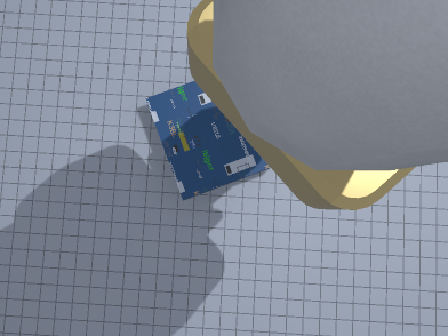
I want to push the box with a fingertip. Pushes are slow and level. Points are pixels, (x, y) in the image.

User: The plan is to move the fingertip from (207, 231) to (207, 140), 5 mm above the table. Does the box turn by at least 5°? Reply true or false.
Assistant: false
